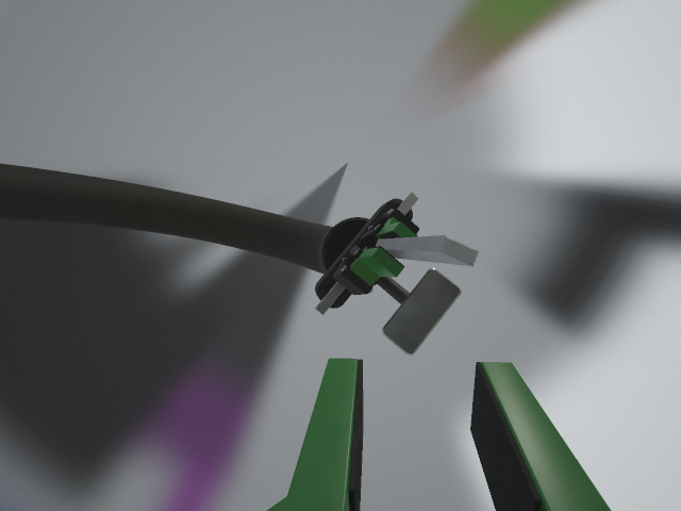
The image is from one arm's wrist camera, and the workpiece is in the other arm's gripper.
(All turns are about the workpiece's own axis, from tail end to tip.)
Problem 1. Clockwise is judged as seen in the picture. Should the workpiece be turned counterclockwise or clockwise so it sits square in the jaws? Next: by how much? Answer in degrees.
18.1° clockwise
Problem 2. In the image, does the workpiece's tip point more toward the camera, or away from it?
Toward
